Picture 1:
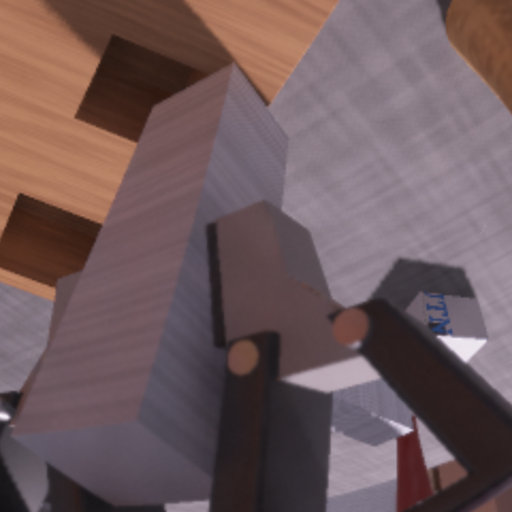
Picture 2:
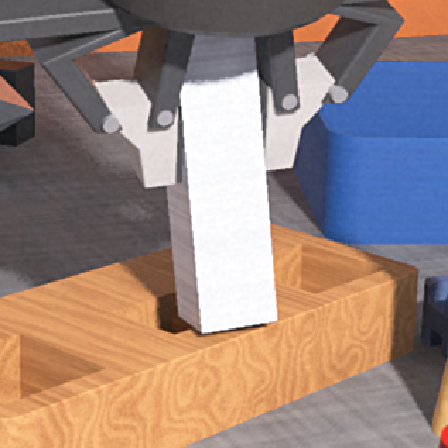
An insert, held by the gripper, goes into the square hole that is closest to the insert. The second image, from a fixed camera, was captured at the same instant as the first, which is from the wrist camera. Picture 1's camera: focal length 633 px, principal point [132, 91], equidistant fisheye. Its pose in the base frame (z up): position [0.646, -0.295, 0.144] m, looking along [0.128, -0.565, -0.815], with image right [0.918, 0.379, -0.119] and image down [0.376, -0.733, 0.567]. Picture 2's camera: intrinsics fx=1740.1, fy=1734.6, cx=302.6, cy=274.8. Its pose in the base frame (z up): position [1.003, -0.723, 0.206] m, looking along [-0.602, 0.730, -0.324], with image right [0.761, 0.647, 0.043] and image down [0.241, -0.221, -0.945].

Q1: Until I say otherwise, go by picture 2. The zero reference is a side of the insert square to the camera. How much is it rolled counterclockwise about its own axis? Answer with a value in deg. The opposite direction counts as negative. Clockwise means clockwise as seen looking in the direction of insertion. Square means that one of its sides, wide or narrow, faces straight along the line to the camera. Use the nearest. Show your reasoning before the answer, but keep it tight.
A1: Across its leading end, its midline runs from [190, 324] to [263, 311]
Square to the camera, that would run from [188, 321] to [265, 314]
So it's rolled about 18° counterclockwise
Answer: 18

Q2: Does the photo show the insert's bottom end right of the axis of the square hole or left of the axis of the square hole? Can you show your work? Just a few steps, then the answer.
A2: Leading end at [227, 317], square hole at [173, 313]
Gap along the axis ≈ 2.4 mm
Pushed straight in, it lands at [226, 325]
Its miss has a component of 53.4 px right
Scale that way ≈ 3.43 px/mm
Offset = 53.4 / 3.43 = 15.6 mm
Answer: Right

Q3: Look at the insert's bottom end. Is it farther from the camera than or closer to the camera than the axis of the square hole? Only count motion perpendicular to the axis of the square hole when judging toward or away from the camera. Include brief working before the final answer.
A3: Picture 2: leading end at [227, 317], square hole at [173, 313]
Picture 1: leading end at [220, 122], square hole at [143, 99]
Let g be the gap along the axis, d the offset away from picture 2's camera, and s the offset to the right in picture 2
s ≈ 15.6 mm
In picture 2 it looks -1.1 mm out along the axis: 0.94 g + 0.35 d - 0.01 s = -1.1
In picture 1 it looks 2.0 mm out along the axis: 0.59 g - 0.71 d - 0.38 s = 2.0
Solving: g = 2.4 mm, d = -9.2 mm
Answer: Closer

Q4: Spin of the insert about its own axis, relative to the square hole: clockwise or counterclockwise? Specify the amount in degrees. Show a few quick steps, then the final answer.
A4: Across its leading end, its midline runs from [190, 324] to [263, 311]
Matched to the square hole, that would run from [200, 327] to [252, 308]
So it's rolled about 28° clockwise
Answer: 28° clockwise

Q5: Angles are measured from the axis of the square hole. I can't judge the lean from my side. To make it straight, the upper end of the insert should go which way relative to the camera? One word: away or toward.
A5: toward
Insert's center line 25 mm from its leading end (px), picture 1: [202, 192]
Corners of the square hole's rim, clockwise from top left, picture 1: [112, 33], [219, 78], [171, 156], [73, 118]
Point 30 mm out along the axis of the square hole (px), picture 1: [127, 189]
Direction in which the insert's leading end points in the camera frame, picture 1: [0.25, -0.51, 0.82]
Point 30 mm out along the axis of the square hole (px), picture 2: [175, 215]
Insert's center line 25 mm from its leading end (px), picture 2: [219, 233]
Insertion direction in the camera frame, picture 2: [-0.04, 0.95, 0.32]
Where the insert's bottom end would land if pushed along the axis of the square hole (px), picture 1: [221, 115]

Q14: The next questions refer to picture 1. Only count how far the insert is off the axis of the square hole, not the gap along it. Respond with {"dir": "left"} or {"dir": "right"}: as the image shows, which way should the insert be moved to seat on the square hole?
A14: {"dir": "left"}

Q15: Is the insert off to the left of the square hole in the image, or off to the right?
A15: It's off to the right.
